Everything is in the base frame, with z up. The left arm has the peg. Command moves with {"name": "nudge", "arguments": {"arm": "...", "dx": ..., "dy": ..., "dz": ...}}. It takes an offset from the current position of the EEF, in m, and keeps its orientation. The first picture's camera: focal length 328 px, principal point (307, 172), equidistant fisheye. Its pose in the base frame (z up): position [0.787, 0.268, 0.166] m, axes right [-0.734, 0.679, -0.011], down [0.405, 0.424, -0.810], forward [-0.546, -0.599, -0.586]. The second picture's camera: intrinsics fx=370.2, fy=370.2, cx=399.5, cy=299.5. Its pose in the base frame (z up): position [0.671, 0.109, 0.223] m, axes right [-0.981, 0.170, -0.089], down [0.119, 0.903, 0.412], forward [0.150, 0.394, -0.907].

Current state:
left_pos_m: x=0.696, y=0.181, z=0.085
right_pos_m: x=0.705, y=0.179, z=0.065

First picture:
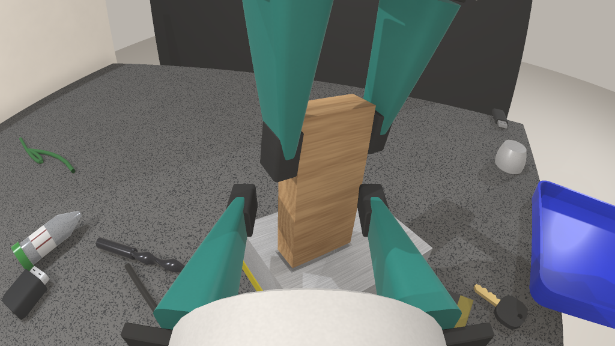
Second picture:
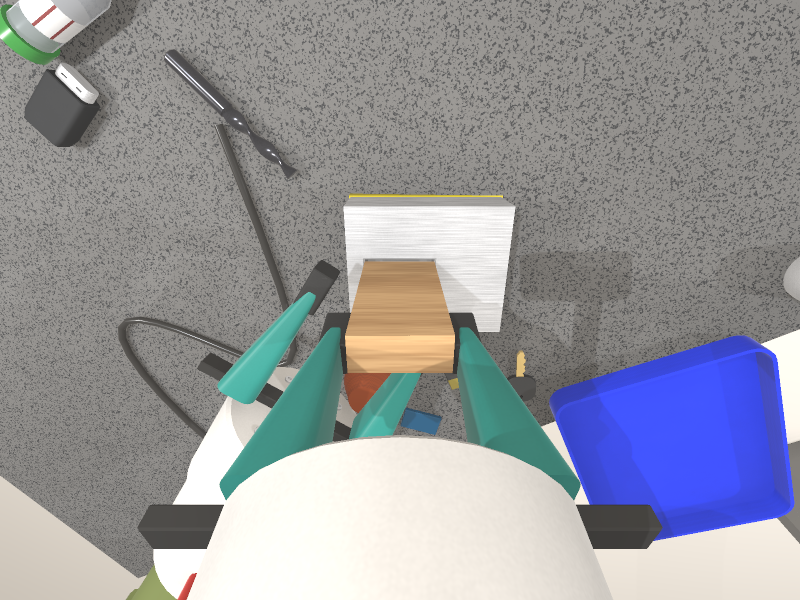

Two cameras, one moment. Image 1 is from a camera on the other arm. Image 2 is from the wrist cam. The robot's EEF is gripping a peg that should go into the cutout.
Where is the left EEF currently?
x=0.696, y=0.181, z=0.085

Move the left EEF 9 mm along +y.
{"name": "nudge", "arguments": {"arm": "left", "dx": 0.000, "dy": 0.009, "dz": 0.000}}
